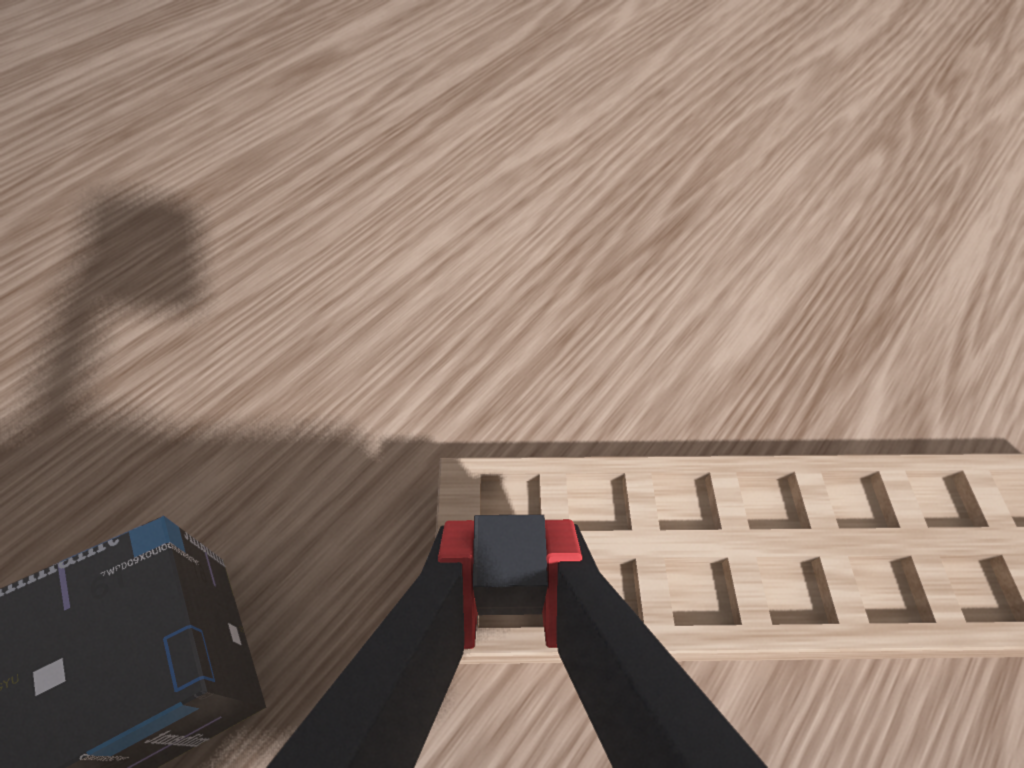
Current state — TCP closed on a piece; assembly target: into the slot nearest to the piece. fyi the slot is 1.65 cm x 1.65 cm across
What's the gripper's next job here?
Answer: Shift the piece 1 mm right. Then guide it straight in.
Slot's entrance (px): x=511, y=592
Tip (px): x=509, y=582
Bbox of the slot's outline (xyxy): [478, 559, 546, 628]
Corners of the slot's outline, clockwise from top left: x=479, y=559, x=543, y=559, x=546, y=627, x=478, y=628
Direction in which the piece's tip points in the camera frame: [0.00, 0.55, 0.84]
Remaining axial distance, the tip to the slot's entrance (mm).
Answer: Unclear when looking along the axis: roughly 0 to 17 mm. A side view would settle it.
